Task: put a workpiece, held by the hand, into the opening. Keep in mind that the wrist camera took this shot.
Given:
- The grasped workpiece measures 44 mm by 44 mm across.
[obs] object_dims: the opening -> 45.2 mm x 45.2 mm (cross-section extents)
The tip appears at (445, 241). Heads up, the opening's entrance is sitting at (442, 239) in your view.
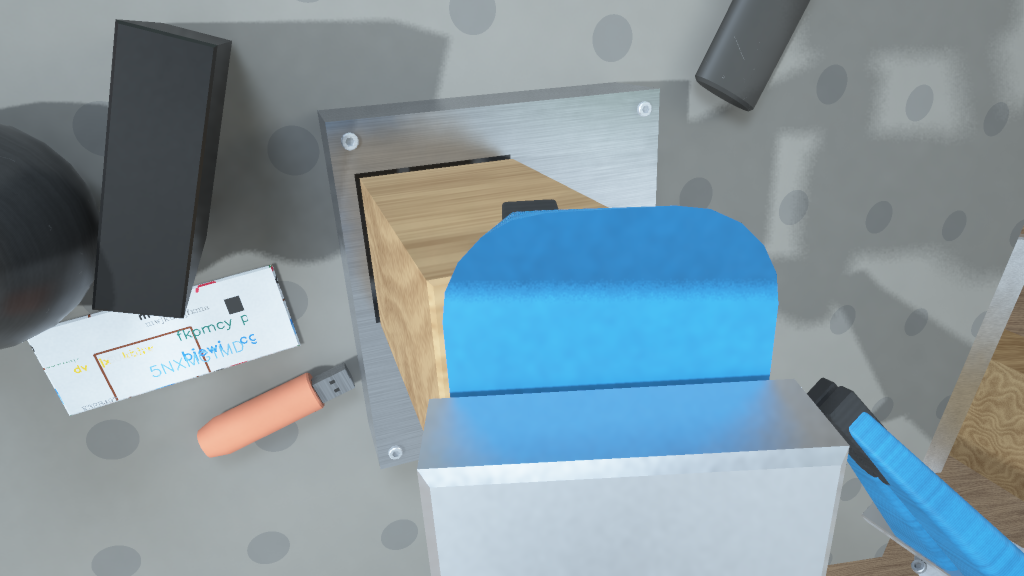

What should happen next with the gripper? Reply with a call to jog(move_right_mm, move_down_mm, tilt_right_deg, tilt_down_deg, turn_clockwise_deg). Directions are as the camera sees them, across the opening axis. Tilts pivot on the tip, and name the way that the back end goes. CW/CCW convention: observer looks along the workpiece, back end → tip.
jog(-0.5, -0.2, 0, 0, 0)
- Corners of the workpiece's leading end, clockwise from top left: (362, 180), (509, 161), (516, 294), (382, 320)
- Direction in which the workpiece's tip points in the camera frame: [-0.33, -0.35, 0.88]
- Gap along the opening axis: 1.5 mm
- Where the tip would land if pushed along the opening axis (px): (444, 240)
